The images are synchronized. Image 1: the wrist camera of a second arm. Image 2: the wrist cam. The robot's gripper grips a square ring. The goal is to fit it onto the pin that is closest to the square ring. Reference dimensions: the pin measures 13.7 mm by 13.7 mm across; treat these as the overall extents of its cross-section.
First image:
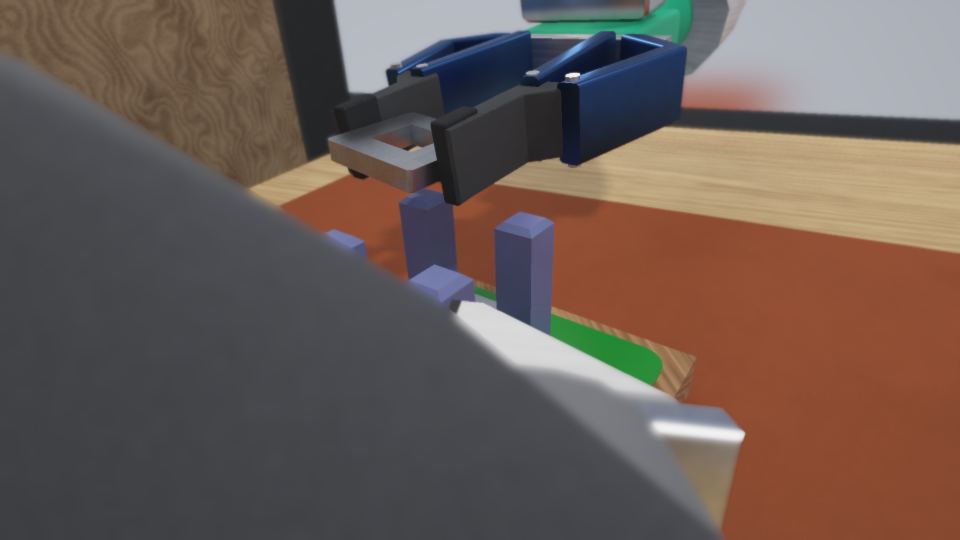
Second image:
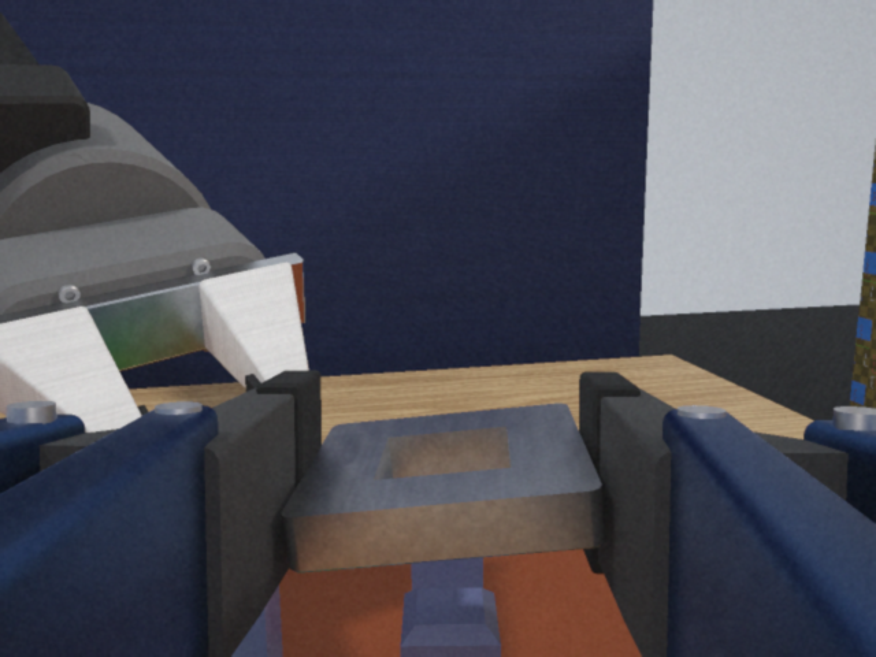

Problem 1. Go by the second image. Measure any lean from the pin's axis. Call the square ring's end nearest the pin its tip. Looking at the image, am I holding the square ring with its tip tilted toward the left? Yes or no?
No

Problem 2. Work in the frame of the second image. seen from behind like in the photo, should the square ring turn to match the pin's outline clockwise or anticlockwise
anticlockwise

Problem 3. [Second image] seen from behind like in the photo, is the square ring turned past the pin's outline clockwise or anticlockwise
clockwise

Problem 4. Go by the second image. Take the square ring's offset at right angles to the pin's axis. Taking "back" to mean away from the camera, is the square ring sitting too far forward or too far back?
too far back

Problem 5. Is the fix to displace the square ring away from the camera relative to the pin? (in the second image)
No

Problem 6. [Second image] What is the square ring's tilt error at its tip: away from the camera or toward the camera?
The tip is off by 2° toward the camera.
